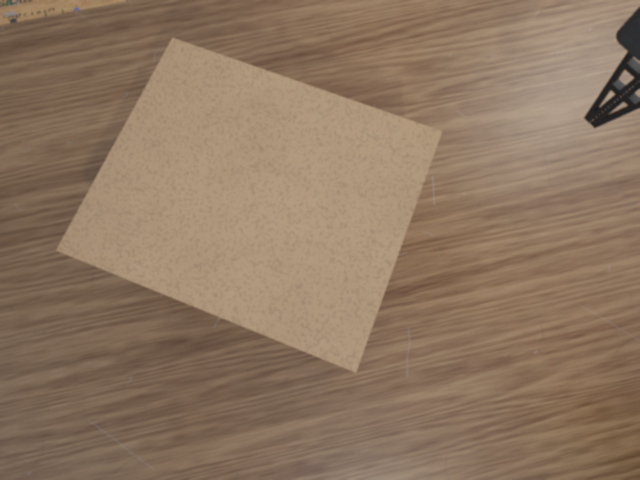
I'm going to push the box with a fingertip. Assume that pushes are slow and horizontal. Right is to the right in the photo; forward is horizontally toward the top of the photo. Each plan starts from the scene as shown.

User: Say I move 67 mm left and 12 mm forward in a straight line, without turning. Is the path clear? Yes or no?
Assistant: Yes

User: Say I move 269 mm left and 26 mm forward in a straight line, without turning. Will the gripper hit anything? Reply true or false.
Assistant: false

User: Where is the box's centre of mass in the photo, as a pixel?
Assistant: [265, 211]

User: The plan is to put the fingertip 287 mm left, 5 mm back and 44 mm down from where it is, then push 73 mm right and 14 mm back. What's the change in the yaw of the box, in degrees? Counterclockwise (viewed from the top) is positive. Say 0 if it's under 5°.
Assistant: 0

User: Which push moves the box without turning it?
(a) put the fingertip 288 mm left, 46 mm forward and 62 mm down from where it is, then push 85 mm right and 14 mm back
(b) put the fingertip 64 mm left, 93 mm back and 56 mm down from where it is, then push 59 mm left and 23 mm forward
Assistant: (b)

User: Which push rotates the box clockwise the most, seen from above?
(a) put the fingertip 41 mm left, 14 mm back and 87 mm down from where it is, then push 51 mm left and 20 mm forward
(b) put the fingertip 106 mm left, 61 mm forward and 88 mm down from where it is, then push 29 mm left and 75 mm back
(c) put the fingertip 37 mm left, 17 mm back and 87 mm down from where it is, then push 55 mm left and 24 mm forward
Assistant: (b)

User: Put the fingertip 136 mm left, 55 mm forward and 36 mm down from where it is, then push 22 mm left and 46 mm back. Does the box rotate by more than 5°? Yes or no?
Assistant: No
